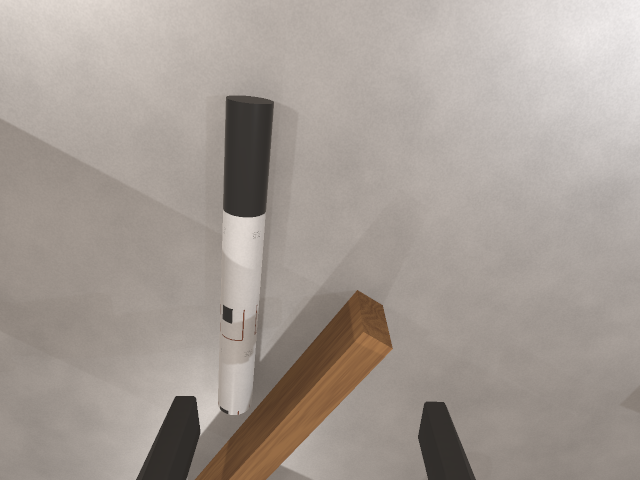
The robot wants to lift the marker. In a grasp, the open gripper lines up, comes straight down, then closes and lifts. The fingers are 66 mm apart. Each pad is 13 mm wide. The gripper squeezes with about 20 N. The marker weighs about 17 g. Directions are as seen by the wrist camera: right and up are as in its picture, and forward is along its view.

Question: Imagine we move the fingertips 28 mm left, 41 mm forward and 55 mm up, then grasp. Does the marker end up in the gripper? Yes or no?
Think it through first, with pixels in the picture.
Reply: Open fingertips: (156, 231) and (324, 236)
Their height above the table: 7 mm
Way in: clear.
The fingers overlap it by 9 mm from their tips.
Width at the pads: 16 mm
Once gripped, the pads press on it head-on.
Weight: about 17 g
Center of mass: (241, 276), 18 mm horizontally from the middle of where it's gripped
The pads can hold that.
Answer: Yes
